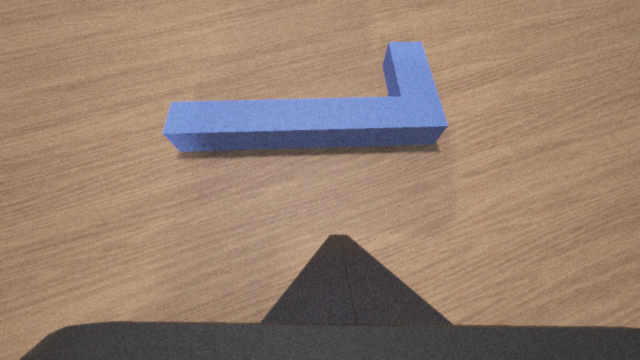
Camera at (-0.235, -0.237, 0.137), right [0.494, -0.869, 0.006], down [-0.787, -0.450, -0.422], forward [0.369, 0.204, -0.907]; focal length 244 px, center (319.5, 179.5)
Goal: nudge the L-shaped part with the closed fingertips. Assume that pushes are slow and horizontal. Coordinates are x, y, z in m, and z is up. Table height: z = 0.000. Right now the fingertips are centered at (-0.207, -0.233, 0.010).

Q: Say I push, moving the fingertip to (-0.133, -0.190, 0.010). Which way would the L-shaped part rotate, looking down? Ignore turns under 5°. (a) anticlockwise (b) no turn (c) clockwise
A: b
